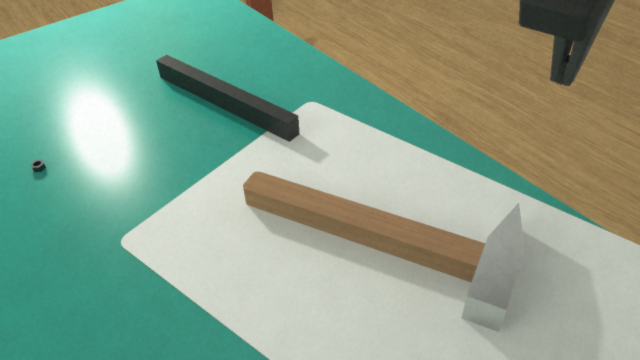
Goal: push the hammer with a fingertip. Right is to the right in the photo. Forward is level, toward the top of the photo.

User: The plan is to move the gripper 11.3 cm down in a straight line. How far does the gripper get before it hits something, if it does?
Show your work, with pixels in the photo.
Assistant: Path of the gripper's tip: (561, 80) to (529, 186)
Height above the table: 14.7 cm to 3.4 cm
Nothing is in the way.
Answer: All the way
